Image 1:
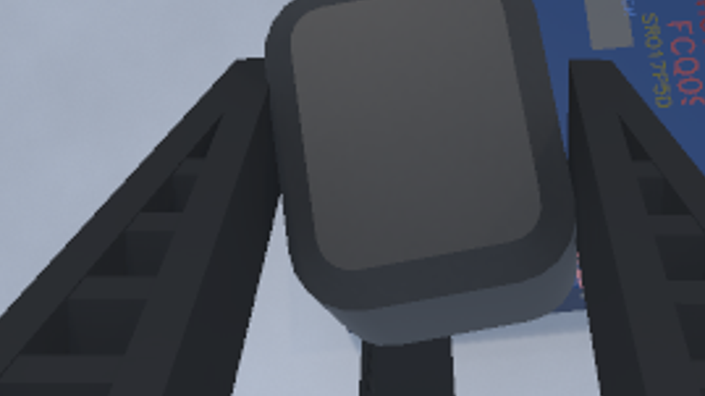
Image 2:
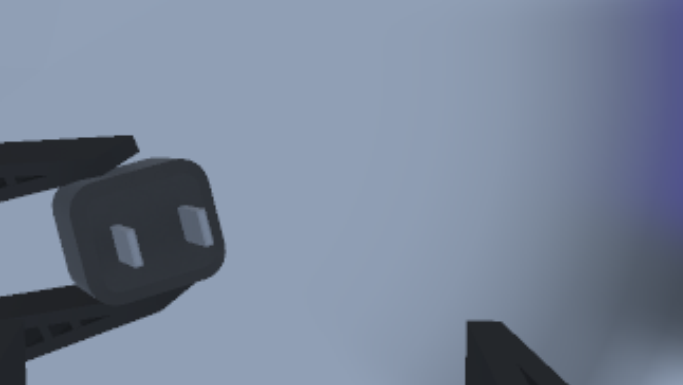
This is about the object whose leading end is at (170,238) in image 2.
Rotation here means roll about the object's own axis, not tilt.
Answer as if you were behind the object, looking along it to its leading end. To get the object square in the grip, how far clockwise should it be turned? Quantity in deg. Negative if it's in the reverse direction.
10
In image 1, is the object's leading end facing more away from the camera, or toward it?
Away
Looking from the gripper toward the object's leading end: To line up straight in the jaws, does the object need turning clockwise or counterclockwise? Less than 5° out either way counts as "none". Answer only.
Clockwise
